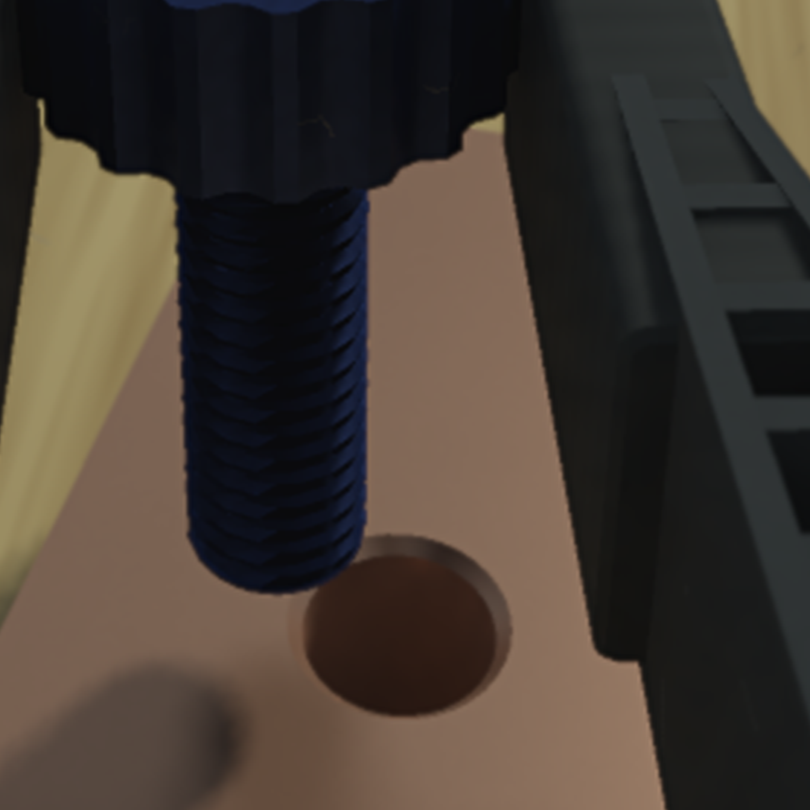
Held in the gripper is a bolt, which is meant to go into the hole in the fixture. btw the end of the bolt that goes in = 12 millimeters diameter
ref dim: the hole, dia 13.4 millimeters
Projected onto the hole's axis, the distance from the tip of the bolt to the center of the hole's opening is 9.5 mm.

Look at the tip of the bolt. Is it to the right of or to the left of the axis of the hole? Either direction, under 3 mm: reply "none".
Left

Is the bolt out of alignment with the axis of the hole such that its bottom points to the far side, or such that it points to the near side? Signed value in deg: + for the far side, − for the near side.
-2

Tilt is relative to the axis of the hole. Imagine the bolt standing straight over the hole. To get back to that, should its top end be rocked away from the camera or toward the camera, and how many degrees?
Toward the camera, 2 degrees.

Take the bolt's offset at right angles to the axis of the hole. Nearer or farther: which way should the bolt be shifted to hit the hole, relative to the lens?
Farther
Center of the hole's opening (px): x=399, y=622
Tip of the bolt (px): x=277, y=530
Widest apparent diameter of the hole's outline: 196 px
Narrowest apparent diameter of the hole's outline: 160 px
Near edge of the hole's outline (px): x=401, y=706
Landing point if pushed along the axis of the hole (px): x=278, y=630
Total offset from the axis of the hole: 8.3 mm
